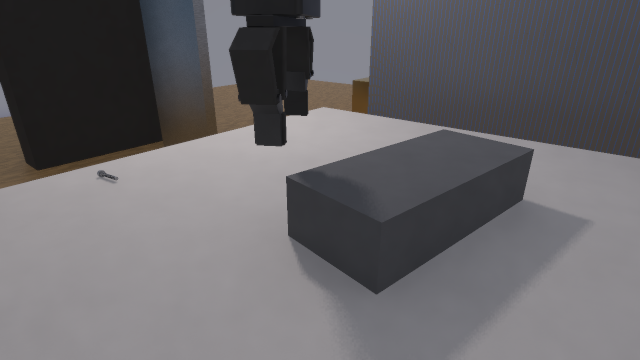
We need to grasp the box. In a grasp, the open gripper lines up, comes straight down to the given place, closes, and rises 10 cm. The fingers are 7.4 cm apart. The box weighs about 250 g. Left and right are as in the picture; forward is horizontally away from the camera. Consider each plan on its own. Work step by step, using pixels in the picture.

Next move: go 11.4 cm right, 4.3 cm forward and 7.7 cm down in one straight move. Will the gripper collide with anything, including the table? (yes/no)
Path of the gripper's tip: [285, 127] to [419, 199]
Height above the table: 8.8 cm to 1.0 cm
After 7.0 cm, a finger hits the box at [368, 187].
Answer: yes

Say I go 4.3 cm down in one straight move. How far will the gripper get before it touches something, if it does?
Path of the gripper's tip: [285, 127] to [287, 183]
Height above the table: 8.8 cm to 4.4 cm
Nothing is in the way.
Answer: All the way
